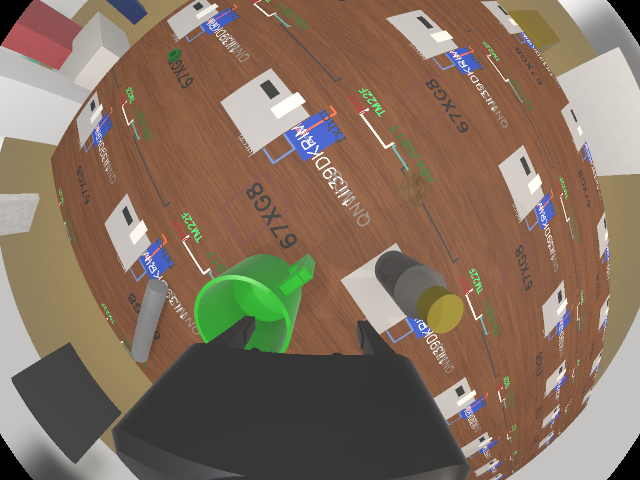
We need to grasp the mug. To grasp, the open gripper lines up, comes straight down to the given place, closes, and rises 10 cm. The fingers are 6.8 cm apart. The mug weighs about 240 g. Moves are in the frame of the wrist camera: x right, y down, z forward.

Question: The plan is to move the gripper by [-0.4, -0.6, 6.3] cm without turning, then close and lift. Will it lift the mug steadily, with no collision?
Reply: Yes

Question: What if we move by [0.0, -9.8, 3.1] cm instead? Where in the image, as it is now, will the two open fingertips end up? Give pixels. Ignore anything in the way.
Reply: [264, 187] and [351, 188]

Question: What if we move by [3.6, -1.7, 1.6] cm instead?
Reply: [309, 294] and [402, 294]
